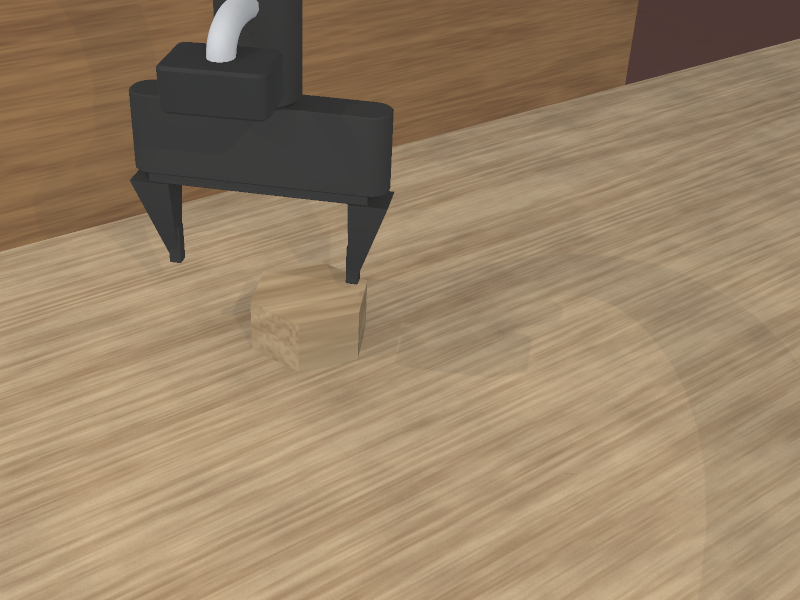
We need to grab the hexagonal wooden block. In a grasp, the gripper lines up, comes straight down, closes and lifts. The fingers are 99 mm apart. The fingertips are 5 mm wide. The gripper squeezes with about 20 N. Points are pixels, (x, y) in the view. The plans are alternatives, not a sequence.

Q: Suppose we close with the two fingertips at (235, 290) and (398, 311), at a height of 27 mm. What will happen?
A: It's held firmly, and lifts cleanly.

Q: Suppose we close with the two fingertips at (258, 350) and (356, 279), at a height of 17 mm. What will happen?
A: It's held firmly, and lifts cleanly.

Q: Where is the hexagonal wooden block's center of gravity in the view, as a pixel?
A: (310, 314)

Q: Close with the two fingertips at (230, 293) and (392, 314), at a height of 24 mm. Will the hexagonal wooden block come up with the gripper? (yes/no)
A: yes

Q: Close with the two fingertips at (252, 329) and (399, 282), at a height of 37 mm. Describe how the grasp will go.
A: The fingers miss it, and close on air.

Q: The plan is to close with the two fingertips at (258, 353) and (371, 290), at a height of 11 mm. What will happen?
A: It's held firmly, and lifts cleanly.

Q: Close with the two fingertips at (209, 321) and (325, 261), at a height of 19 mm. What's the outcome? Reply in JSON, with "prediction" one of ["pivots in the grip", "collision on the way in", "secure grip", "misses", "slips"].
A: {"prediction": "slips"}

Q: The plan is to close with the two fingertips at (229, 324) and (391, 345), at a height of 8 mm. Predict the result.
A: It's held firmly, and lifts cleanly.

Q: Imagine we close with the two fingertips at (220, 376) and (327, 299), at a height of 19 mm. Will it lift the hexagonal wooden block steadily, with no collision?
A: No

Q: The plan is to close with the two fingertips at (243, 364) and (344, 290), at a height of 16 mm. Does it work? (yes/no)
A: yes
